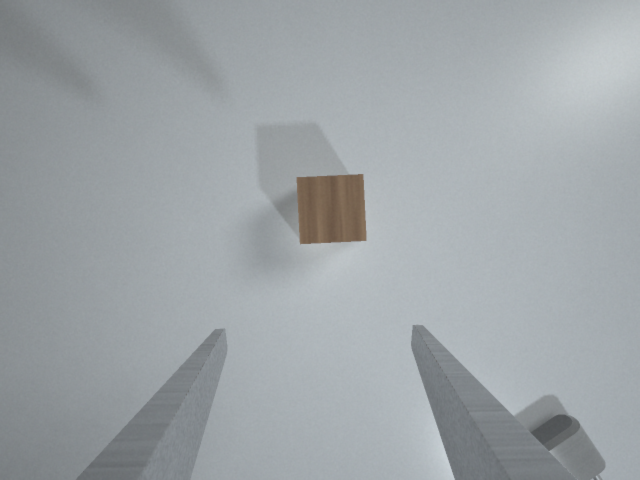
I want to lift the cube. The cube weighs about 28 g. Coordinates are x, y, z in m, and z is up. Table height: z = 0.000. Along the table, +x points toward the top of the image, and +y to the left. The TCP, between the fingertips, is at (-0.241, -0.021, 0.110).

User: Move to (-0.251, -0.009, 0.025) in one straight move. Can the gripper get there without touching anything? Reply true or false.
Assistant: true
